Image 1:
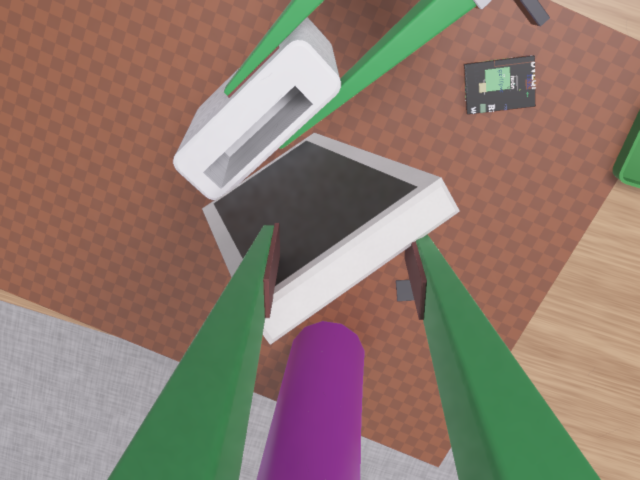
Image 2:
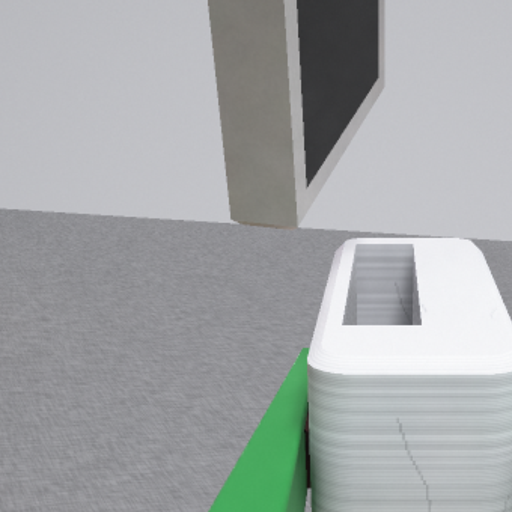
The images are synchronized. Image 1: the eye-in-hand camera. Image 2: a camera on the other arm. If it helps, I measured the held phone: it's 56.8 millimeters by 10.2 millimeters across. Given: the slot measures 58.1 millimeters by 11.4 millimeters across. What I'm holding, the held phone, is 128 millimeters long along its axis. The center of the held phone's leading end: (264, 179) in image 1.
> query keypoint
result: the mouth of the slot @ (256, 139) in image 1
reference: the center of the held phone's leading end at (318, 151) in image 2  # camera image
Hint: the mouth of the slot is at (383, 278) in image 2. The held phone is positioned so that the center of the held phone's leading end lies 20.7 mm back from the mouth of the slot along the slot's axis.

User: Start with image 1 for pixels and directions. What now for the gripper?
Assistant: Swing the held phone's tail end 11° to the left and 15° away from the viewer, pivoting on its tip. Twist it 12° anticlockwise, as seen from its tail end. Shift the held phone 6.0 mm to the left and 10.2 mm toward the viewer. Then slide it straight in.

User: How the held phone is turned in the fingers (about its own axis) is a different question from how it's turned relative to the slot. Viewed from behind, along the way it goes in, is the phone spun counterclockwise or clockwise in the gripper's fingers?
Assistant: counterclockwise

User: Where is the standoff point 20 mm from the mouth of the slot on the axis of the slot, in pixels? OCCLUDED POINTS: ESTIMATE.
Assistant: (253, 154)

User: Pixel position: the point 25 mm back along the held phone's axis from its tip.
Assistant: (275, 189)

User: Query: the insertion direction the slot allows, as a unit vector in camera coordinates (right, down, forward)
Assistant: [-0.03, -0.46, 0.89]

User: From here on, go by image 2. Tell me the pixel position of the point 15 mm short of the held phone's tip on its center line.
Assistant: (314, 64)

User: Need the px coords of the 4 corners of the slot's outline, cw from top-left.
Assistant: (355, 244), (413, 244), (421, 325), (341, 325)

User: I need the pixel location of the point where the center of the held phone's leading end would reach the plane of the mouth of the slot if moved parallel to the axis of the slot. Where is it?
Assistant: (321, 271)

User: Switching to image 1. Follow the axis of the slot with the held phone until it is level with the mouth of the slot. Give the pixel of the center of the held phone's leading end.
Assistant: (266, 162)

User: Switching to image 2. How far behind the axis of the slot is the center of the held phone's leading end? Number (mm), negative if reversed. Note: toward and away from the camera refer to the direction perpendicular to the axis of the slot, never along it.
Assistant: 5.0

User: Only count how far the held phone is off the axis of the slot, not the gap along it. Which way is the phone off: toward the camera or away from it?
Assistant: Away from the camera, 5.0 mm.
